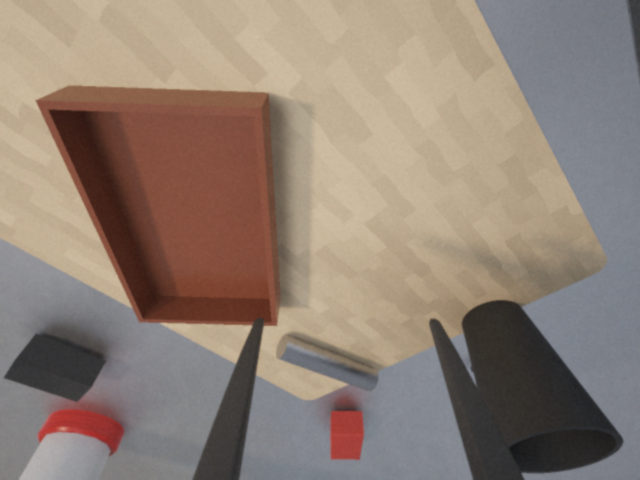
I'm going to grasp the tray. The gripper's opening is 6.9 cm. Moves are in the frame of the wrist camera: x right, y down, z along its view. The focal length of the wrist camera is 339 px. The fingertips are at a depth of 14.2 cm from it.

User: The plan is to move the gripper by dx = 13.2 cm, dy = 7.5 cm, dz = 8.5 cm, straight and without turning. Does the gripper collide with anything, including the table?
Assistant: Yes

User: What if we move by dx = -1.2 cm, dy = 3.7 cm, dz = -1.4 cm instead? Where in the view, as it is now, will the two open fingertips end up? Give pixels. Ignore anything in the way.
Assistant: (225, 426) and (409, 427)

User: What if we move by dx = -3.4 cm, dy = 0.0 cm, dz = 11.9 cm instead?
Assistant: (245, 283) and (335, 284)

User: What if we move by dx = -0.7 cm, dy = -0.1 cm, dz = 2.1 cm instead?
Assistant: (256, 308) and (399, 309)

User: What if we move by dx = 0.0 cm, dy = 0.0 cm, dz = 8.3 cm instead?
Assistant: (284, 290) and (389, 291)

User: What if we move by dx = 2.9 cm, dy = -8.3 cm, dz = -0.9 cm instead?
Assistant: (333, 113) and (510, 113)

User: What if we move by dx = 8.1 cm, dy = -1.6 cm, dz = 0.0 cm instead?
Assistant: (457, 282) and (623, 282)

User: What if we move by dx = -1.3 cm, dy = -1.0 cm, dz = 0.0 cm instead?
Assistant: (231, 297) and (397, 298)
